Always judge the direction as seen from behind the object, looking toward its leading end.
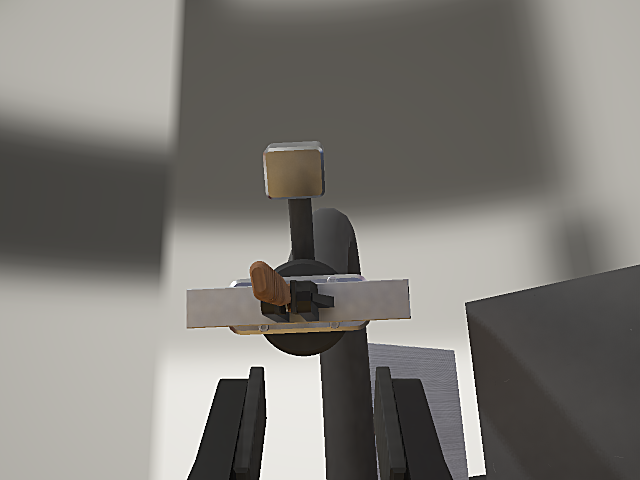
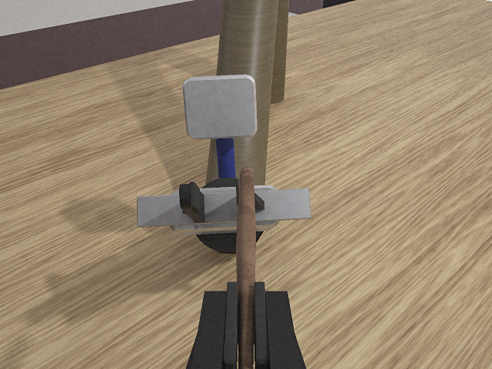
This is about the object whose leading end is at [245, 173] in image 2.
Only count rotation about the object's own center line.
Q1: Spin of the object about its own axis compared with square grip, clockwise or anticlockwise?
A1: clockwise
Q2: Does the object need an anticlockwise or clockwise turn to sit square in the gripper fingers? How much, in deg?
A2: 9° anticlockwise
